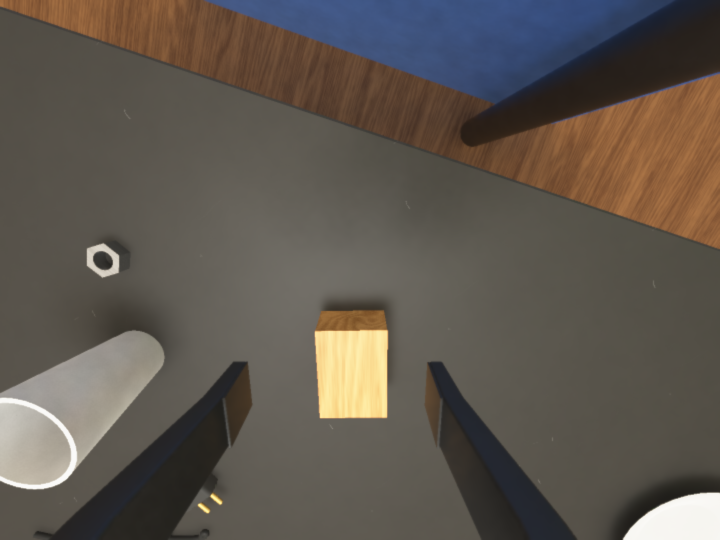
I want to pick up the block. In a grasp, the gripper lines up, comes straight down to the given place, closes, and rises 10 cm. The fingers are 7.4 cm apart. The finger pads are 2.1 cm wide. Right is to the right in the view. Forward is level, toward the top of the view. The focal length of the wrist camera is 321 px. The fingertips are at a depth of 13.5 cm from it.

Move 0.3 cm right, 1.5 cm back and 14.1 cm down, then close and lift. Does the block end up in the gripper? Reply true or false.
false
